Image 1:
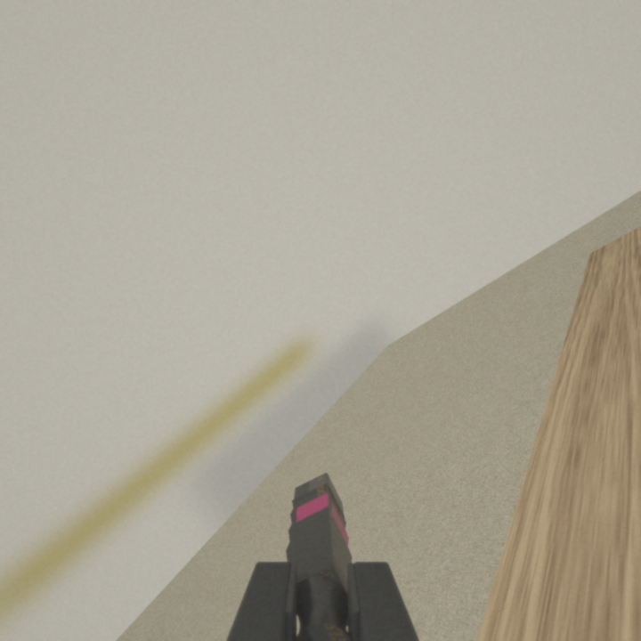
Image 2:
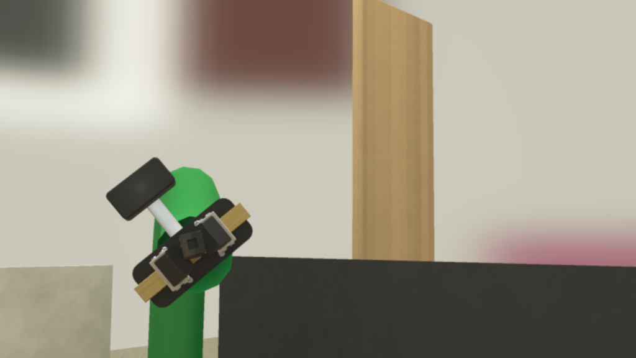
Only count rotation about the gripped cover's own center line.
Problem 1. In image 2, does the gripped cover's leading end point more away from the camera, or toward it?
toward
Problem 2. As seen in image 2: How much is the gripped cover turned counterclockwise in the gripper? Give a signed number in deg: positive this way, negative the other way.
-26
